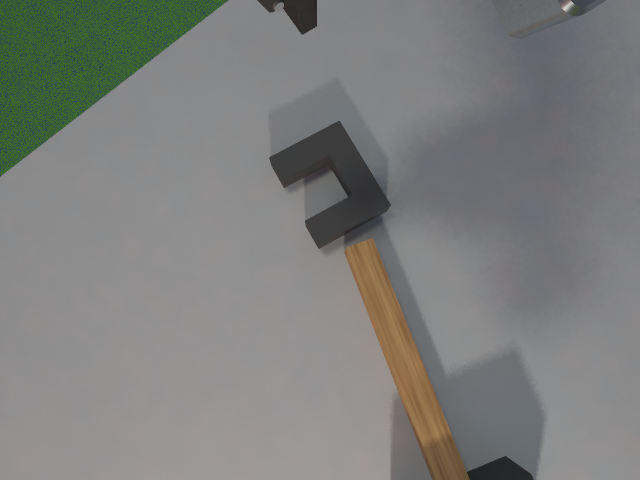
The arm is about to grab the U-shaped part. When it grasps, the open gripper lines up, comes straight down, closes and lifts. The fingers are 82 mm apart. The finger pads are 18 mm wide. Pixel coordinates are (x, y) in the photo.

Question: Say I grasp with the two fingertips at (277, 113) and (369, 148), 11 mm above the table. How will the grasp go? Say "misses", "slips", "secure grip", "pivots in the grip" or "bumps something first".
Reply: slips
